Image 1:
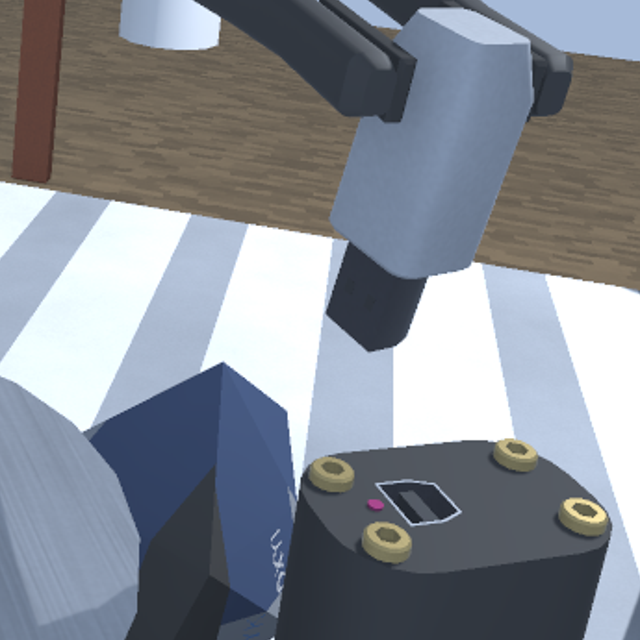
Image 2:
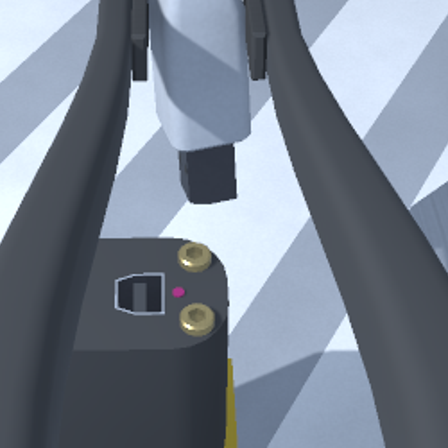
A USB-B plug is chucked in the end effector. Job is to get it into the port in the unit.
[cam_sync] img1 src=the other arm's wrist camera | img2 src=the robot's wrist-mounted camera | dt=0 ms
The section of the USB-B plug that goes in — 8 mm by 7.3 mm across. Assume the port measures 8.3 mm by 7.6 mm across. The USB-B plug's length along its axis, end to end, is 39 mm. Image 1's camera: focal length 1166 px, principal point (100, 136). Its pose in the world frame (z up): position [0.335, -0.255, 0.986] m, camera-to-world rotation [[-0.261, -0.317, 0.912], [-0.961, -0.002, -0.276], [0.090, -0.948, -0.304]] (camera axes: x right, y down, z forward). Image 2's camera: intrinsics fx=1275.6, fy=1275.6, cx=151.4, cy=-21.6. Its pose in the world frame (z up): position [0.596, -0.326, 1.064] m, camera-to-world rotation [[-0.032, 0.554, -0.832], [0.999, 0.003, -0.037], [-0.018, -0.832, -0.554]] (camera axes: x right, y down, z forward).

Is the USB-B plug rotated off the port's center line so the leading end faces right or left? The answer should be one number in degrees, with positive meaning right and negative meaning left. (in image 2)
3
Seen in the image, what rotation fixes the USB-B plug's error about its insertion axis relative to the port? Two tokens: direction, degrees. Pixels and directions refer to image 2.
clockwise 14
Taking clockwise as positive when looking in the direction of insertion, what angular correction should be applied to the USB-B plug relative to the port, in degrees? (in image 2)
14°
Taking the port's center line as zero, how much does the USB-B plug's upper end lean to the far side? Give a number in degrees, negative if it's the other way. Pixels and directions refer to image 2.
9
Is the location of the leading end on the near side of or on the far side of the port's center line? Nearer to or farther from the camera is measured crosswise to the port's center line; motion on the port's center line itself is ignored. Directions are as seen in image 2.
Near side
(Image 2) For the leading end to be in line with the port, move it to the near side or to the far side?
Far side
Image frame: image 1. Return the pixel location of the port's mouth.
(420, 501)
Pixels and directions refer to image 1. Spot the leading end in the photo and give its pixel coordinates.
(368, 329)
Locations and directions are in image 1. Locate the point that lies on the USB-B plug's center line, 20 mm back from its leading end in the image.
(418, 184)
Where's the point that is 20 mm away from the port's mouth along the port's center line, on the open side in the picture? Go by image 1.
(448, 363)
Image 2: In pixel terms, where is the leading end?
(207, 190)
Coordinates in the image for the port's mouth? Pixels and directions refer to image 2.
(139, 293)
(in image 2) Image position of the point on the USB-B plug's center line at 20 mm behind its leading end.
(200, 80)
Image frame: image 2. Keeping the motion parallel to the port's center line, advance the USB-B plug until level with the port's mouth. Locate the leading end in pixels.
(206, 298)
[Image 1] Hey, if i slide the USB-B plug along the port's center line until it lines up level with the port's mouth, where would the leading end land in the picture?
(337, 504)
